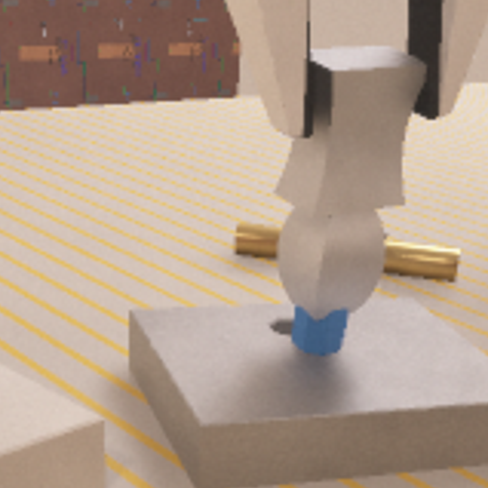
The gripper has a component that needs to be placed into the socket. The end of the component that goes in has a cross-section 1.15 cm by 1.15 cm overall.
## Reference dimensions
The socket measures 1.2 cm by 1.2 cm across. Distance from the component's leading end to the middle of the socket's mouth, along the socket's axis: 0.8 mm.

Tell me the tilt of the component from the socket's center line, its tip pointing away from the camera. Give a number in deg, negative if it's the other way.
+6.2
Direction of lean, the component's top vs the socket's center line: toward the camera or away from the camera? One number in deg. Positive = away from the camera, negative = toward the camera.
-6.2
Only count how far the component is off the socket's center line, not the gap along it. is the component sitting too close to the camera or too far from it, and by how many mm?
too close to the camera, 11.9 mm
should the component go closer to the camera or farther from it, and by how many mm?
farther from the camera, 11.9 mm
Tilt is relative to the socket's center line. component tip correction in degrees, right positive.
2.3
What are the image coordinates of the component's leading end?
[316, 343]
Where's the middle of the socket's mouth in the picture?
[297, 327]
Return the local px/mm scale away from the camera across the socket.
1.5
